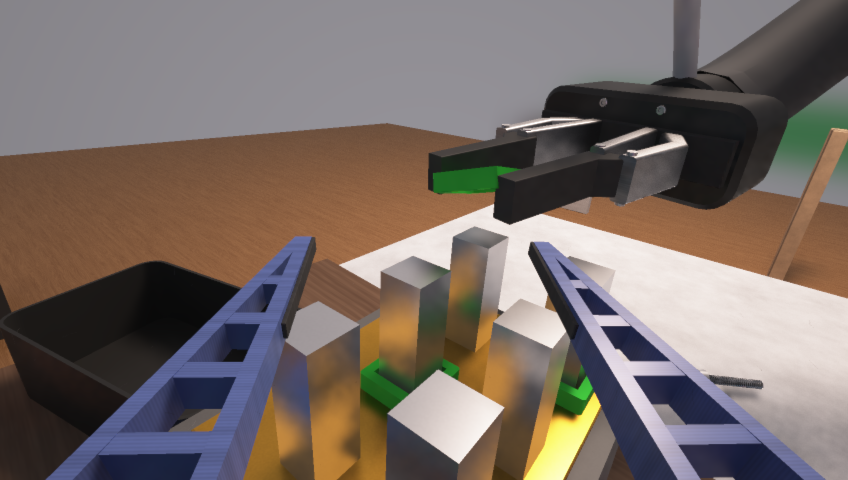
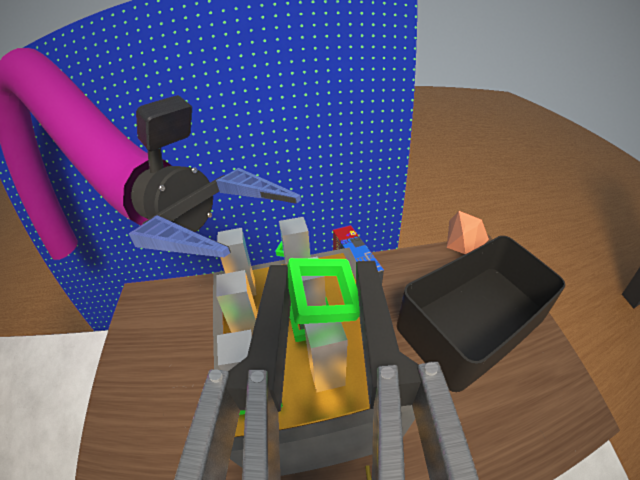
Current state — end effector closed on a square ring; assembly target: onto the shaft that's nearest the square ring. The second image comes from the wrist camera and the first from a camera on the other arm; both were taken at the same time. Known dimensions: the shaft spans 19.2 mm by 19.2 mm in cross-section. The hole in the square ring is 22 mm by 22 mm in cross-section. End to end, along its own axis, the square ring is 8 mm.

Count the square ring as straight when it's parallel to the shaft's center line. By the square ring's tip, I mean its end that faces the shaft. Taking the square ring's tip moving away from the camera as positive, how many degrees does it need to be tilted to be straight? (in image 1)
18°

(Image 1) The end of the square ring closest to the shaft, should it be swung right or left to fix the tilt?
It should be swung left.

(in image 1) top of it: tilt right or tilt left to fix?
right

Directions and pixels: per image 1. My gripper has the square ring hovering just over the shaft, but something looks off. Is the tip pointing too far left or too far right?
Too far right.

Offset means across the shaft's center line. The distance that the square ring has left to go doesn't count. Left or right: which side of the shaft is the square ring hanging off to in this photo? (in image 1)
left

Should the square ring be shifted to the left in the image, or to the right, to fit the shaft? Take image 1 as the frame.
It should be shifted to the right.

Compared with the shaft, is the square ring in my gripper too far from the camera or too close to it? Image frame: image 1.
It's too close to the camera.

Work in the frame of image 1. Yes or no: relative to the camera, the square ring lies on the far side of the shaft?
No
